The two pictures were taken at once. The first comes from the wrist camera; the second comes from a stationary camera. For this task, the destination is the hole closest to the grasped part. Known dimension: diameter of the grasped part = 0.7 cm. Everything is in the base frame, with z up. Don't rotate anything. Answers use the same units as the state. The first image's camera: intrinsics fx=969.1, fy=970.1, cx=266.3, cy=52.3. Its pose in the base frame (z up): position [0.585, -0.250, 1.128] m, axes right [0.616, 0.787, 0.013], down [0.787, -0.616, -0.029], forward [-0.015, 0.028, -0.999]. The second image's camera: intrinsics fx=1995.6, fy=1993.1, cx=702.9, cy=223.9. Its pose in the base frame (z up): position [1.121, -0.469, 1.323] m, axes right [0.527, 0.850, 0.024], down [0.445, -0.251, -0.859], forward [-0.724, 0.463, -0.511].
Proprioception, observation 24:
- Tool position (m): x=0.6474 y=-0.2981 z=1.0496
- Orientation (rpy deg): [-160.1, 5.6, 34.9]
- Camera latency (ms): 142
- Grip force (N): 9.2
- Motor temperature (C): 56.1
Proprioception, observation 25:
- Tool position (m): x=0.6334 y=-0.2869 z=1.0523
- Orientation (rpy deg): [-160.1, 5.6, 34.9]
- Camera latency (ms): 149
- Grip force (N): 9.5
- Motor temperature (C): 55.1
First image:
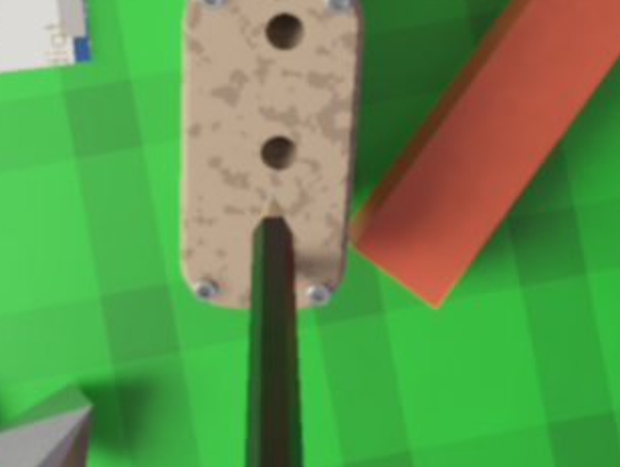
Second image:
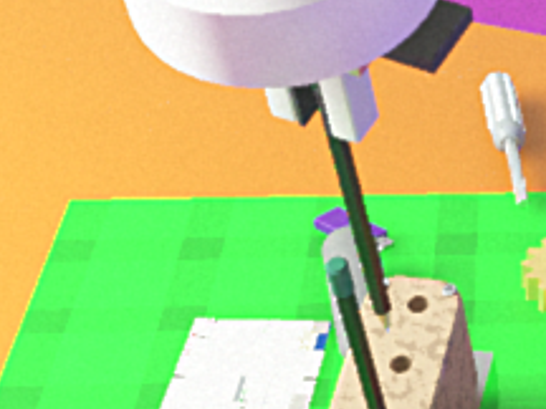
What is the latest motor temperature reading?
55.1 C
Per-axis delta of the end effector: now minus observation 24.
x=-0.0140 y=0.0112 z=0.0027
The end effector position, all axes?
x=0.6334 y=-0.2869 z=1.0523
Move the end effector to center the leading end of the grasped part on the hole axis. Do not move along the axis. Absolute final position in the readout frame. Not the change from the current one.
x=0.6343 y=-0.2858 z=1.0523
